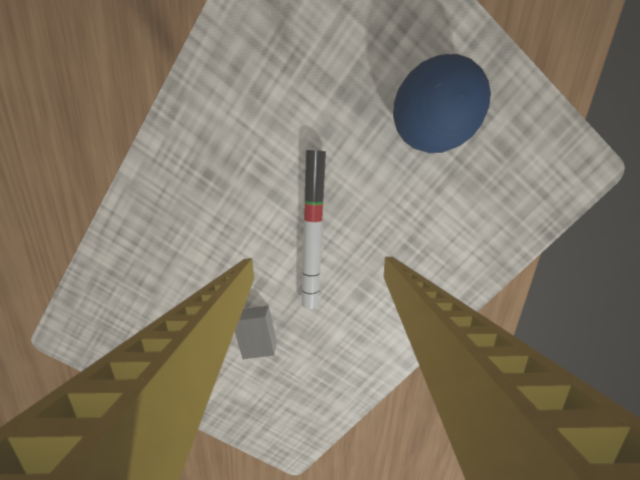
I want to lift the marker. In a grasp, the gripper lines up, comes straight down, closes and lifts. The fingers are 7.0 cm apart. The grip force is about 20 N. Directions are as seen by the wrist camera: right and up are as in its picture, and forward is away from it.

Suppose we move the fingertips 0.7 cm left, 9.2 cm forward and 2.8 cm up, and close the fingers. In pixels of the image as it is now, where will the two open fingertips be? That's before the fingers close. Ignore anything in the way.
(271, 225) and (351, 224)

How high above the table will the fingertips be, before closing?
0.7 cm

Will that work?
Yes.

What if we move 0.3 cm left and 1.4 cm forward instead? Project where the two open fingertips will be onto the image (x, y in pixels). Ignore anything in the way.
(253, 265) and (373, 264)

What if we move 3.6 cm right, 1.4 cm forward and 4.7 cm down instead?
(321, 347) and (440, 345)

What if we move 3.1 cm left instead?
(196, 268) and (327, 266)

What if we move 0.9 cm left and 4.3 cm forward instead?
(255, 262) and (356, 260)
